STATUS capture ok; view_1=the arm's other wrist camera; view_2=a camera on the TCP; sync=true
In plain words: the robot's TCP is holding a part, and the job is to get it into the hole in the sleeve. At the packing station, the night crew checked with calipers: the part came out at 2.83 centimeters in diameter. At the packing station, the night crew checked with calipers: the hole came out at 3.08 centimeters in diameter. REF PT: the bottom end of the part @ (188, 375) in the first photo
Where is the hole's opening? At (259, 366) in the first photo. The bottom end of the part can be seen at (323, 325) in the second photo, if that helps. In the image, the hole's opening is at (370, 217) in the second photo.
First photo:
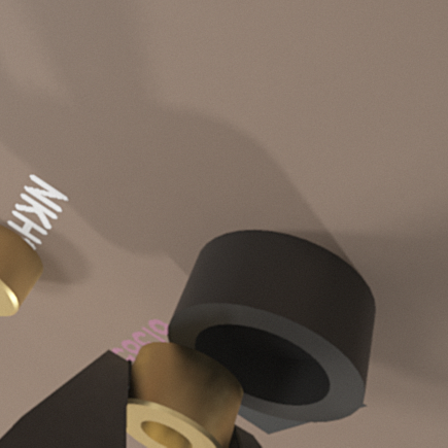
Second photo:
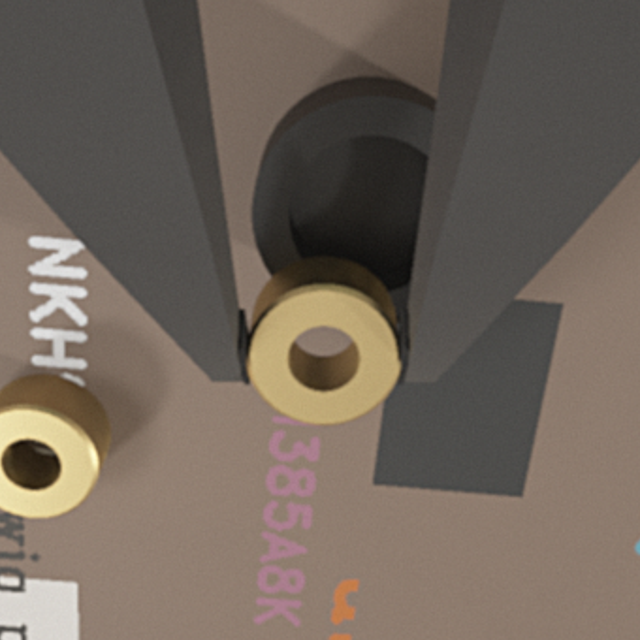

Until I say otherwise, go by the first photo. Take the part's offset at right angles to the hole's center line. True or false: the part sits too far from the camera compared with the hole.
True

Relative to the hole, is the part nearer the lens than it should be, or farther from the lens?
Farther

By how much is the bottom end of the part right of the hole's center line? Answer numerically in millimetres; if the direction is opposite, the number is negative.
-14.9

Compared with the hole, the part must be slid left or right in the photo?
Right
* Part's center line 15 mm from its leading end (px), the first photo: (167, 432)
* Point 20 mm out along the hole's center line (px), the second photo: (375, 252)
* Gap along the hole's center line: 0.1 mm
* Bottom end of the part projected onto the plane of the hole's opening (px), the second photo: (323, 324)
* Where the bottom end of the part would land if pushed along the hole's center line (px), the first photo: (189, 375)

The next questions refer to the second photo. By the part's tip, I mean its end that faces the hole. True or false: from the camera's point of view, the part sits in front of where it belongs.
False

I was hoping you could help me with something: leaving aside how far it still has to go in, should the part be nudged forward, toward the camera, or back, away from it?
forward
